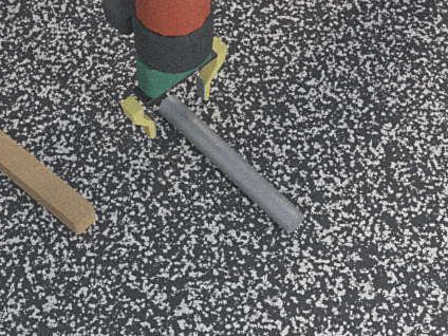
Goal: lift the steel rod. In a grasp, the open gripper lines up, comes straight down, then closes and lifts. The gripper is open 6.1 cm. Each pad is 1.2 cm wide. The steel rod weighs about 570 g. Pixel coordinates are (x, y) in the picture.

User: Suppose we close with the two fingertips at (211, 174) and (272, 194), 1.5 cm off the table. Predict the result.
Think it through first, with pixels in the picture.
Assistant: Way in: a finger hits the steel rod at (271, 195).
Answer: A finger hits the steel rod on the way in.
